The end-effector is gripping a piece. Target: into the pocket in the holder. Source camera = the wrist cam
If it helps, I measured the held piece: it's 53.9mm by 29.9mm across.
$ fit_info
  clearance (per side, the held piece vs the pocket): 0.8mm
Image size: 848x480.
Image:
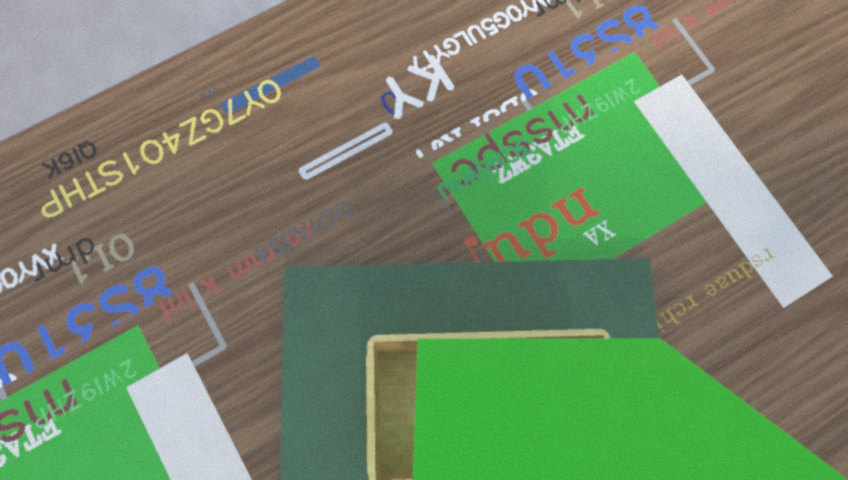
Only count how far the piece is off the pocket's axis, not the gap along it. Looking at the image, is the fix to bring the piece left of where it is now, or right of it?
The fix is to bring it left.
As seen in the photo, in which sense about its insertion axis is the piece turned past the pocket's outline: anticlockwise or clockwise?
clockwise
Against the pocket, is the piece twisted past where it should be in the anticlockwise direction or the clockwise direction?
clockwise
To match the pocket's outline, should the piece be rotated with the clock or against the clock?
against
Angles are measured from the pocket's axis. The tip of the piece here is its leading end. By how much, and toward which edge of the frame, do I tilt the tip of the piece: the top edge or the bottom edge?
21° toward the bottom edge
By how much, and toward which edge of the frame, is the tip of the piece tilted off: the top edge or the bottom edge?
21° toward the top edge
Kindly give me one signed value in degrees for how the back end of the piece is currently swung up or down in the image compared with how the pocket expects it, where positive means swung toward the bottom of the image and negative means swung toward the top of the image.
+21°
